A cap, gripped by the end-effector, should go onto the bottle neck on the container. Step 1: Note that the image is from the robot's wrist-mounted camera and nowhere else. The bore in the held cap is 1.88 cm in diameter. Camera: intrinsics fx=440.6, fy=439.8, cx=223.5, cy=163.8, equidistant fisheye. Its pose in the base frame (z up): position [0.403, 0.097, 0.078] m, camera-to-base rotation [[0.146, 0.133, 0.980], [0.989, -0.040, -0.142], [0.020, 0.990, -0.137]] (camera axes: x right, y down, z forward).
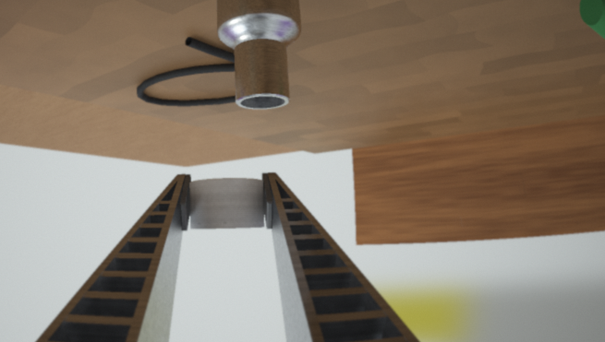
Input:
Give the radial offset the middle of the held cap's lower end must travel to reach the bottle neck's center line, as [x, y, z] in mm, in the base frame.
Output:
[-3.1, 12.8, 0.0]
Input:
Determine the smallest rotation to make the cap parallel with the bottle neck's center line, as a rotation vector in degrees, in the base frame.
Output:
[0, 0, 0]
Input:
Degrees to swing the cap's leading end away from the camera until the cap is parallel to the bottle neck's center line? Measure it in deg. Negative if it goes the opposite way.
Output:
0
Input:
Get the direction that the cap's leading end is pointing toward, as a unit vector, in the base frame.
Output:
[0.00, 0.00, -1.00]
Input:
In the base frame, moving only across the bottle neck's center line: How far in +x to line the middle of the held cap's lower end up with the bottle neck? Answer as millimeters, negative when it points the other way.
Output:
-3.1
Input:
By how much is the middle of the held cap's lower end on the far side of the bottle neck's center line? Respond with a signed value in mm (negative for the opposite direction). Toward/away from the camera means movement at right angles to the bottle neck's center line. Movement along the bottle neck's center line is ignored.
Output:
4.3
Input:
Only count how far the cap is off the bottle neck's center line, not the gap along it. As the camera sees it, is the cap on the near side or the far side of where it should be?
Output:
the far side
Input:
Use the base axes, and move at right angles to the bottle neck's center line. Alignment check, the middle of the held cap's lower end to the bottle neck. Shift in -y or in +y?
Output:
+y
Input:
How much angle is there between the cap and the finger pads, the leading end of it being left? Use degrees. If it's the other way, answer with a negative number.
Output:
0
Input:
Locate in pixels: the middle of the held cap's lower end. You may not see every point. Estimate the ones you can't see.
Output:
[226, 181]
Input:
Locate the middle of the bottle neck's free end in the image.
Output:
[262, 102]
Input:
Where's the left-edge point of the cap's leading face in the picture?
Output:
[189, 182]
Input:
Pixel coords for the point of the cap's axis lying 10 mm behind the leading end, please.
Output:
[227, 212]
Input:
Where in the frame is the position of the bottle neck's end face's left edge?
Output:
[235, 103]
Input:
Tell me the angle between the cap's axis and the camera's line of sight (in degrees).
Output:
84
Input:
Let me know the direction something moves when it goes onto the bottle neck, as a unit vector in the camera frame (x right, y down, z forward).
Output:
[-0.02, -0.99, 0.14]
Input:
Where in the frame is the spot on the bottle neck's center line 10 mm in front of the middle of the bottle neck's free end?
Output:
[264, 133]
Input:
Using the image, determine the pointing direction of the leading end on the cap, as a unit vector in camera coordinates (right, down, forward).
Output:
[-0.02, -0.99, 0.14]
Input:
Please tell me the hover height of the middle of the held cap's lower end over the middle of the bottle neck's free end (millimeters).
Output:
24.7
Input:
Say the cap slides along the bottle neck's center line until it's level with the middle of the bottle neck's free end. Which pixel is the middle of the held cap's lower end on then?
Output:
[224, 107]
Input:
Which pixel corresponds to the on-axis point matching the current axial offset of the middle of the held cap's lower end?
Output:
[265, 179]
